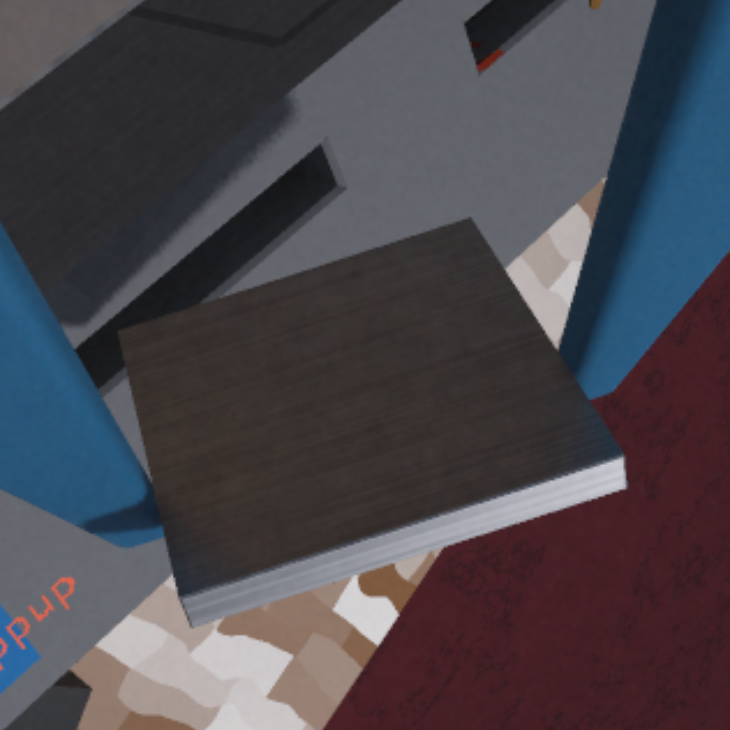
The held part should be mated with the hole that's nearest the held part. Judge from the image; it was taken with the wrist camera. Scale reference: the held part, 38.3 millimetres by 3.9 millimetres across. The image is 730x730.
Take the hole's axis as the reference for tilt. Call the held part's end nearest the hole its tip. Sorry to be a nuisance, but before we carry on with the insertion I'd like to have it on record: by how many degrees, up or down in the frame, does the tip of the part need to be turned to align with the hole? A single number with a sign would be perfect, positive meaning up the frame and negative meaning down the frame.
-23°
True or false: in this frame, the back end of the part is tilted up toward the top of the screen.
False
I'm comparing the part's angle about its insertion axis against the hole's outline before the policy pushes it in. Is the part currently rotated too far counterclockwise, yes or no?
No.
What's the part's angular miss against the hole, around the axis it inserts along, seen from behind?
8 degrees clockwise
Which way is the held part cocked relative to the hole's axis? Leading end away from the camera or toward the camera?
away
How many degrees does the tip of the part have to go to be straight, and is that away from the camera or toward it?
17°, toward the camera
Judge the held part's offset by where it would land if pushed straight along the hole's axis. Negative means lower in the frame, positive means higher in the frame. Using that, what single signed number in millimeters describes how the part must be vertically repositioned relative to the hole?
-2.1 mm
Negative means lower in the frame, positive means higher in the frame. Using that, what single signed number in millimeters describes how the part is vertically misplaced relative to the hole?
+2.1 mm
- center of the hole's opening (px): (207, 271)
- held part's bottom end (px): (297, 288)
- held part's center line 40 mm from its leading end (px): (402, 534)
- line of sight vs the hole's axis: 39 degrees
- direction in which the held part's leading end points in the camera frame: [-0.21, -0.63, 0.75]
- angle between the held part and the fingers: 57 degrees
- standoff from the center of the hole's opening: 14.9 mm
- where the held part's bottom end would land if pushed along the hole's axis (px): (214, 253)
